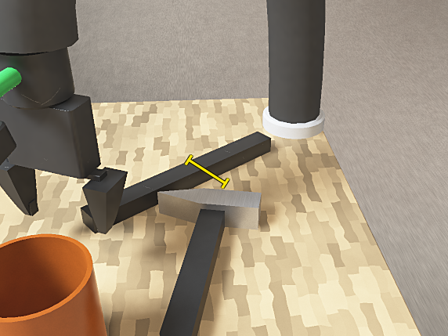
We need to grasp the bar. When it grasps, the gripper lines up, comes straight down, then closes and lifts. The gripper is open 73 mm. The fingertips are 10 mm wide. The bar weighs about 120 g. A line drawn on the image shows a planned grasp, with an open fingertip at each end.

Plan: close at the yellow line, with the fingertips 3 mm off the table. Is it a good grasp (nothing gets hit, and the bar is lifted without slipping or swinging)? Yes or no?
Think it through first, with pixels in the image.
Open fingertips: [188, 159] and [225, 183]
Way in: clear.
The fingers overlap it by 17 mm from their tips.
Width at the pads: 25 mm
Once gripped, the pads press on it head-on.
Weight: about 120 g
Center of mass: [186, 176], 32 mm horizontally from the middle of where it's gripped
The pads can hold that.
Answer: Yes
